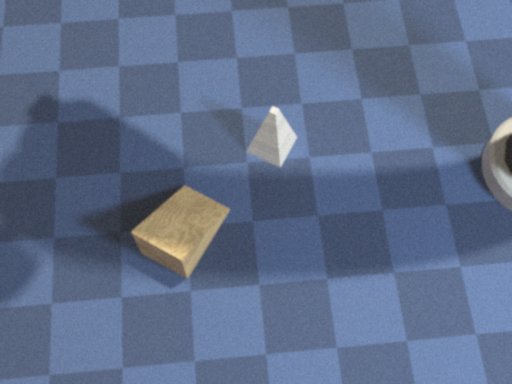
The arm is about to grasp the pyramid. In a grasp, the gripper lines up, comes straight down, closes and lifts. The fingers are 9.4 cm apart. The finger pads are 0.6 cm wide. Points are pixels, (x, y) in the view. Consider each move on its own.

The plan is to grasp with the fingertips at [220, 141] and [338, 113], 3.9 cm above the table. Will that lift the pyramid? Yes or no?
No

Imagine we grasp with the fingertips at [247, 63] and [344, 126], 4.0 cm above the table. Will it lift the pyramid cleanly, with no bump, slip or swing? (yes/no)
no

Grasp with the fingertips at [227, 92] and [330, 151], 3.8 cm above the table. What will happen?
It's held firmly, and lifts cleanly.
